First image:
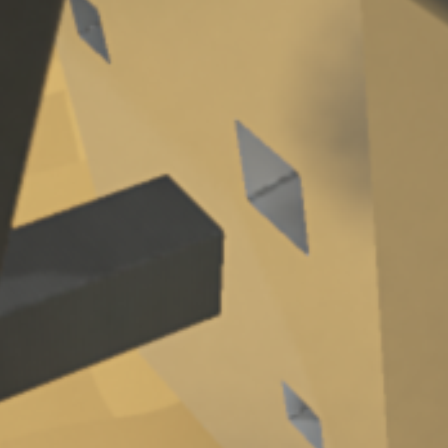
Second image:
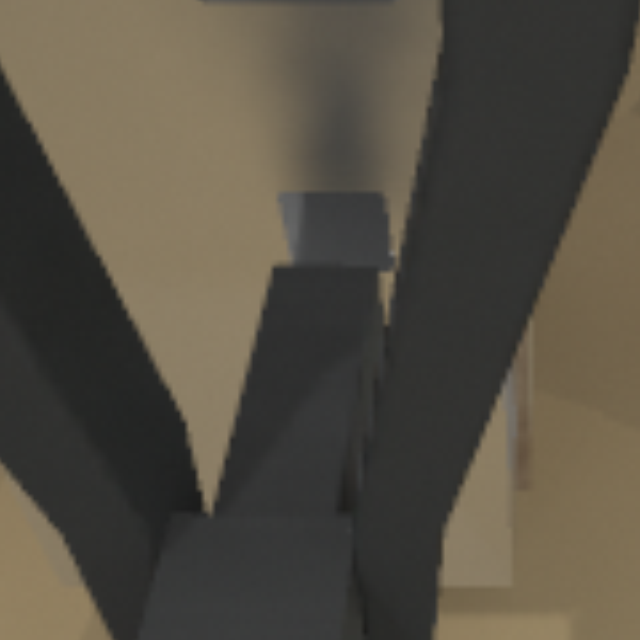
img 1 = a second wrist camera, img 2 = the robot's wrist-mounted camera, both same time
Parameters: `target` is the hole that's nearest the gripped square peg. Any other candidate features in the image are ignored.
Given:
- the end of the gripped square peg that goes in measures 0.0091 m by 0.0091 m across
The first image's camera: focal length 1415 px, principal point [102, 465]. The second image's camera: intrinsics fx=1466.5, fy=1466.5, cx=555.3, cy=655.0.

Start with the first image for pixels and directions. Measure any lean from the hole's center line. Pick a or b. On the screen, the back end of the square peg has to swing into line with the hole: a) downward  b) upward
a

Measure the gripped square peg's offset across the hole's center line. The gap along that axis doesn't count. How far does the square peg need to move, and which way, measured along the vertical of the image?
1 mm toward the top

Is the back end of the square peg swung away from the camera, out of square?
No

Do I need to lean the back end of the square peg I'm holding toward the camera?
No.

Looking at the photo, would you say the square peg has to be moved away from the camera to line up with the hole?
No

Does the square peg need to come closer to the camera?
Yes.
